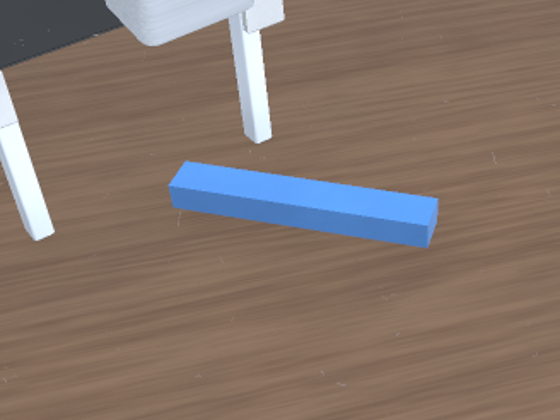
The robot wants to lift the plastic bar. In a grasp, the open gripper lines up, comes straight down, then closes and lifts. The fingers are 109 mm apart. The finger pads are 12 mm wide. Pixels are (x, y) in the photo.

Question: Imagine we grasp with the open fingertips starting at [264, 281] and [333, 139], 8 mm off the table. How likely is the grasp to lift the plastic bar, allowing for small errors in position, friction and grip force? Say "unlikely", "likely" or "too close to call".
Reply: likely
